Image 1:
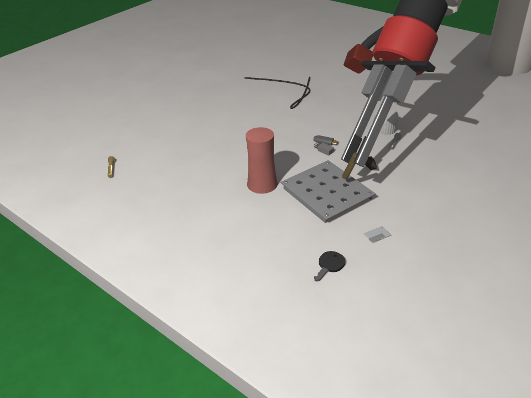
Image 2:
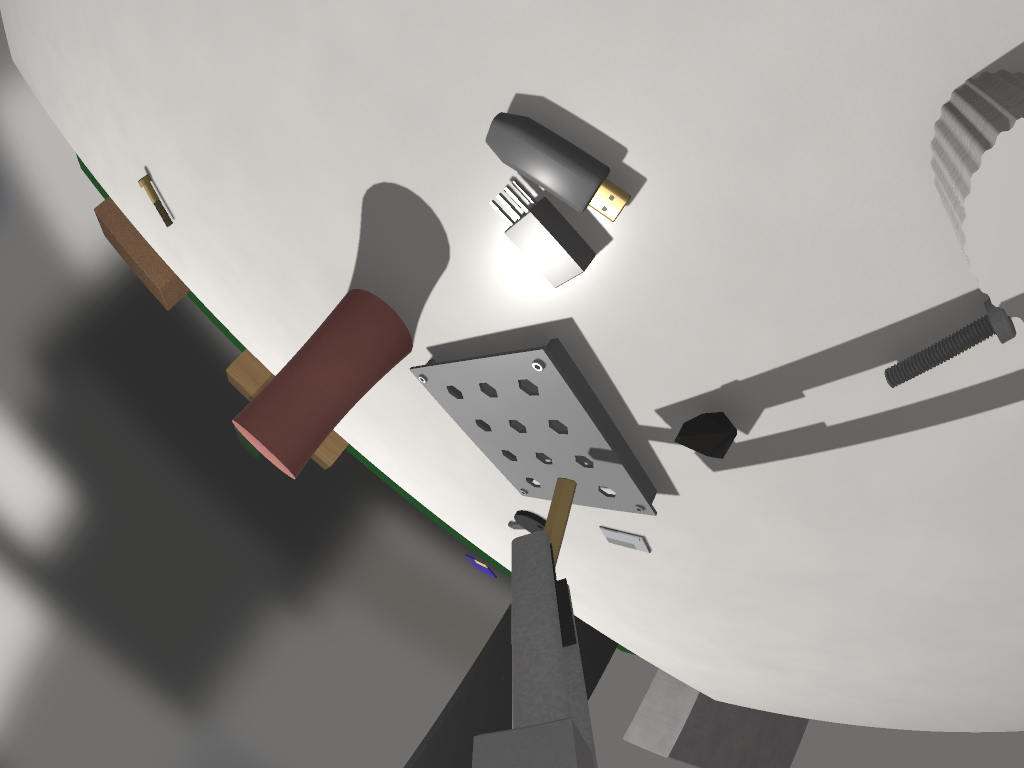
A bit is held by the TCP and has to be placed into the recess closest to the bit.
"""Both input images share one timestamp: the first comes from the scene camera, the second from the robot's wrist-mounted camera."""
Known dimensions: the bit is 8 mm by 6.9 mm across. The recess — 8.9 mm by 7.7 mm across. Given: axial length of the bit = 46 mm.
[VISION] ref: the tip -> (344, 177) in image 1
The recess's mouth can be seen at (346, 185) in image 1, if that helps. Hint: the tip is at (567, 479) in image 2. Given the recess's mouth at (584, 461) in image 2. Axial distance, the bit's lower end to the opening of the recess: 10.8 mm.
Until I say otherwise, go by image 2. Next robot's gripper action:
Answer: Swing the bit's tail end 15 degrees left and 16 degrees towards the camera, pivoting on its tip. Move the bit 2.2 mm right and 1.8 mm away from the camera. Then guide it straight in.
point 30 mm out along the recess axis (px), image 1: (347, 165)
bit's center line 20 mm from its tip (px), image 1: (349, 167)
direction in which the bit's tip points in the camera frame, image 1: [-0.18, 0.53, 0.83]
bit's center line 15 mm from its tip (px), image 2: (557, 519)
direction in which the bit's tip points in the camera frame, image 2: [0.26, -0.91, 0.31]
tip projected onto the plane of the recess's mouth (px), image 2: (580, 457)
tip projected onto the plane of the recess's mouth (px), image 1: (344, 184)
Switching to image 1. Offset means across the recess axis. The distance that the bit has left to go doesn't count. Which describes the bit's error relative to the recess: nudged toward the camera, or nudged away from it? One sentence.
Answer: It's nudged away from the camera.
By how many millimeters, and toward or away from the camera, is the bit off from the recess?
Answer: 1.9 mm away from the camera.
